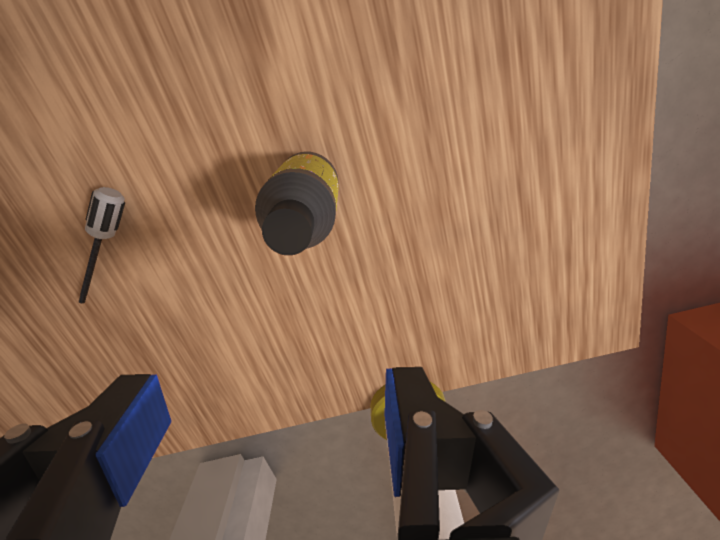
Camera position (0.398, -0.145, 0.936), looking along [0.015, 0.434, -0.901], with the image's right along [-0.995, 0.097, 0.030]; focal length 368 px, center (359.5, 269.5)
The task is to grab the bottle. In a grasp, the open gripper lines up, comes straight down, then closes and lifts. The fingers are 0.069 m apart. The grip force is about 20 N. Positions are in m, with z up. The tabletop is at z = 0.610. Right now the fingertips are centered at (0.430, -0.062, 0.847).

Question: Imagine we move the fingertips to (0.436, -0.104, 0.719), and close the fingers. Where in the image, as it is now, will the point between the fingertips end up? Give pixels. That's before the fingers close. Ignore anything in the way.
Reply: (290, 178)

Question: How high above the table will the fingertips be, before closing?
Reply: 0.109 m

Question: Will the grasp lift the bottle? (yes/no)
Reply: no

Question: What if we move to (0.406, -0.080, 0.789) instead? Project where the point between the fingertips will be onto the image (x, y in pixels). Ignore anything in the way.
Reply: (345, 261)

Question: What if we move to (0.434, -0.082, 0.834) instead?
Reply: (257, 321)

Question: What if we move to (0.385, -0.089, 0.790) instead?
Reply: (392, 238)

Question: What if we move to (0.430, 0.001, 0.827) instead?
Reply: (312, 468)

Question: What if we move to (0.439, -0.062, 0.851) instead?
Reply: (242, 406)

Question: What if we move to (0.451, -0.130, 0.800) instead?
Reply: (200, 157)

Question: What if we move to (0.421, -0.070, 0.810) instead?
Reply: (309, 309)

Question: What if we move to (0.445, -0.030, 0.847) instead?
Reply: (250, 467)
